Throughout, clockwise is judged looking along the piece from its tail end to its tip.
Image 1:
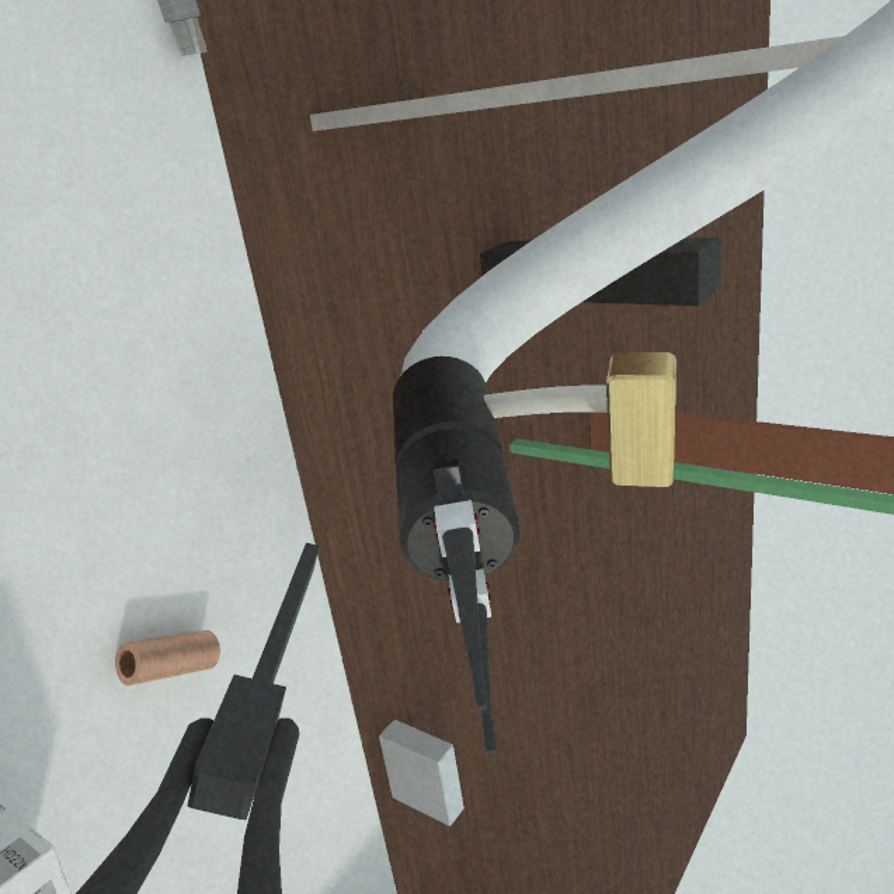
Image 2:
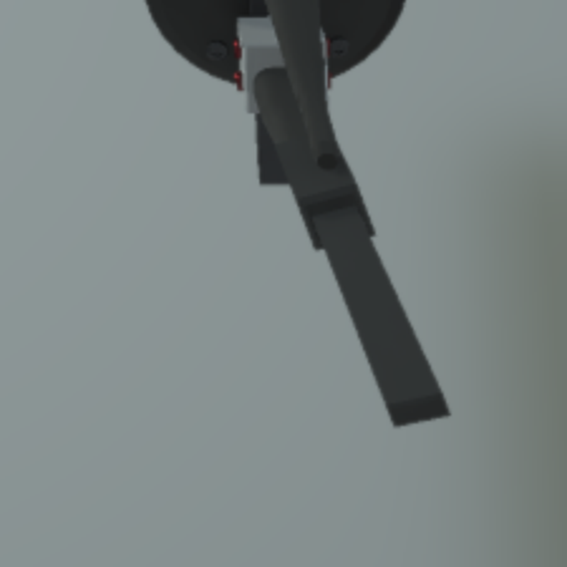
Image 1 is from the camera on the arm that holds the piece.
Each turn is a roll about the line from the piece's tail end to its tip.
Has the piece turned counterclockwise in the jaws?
No

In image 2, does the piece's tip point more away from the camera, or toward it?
Toward
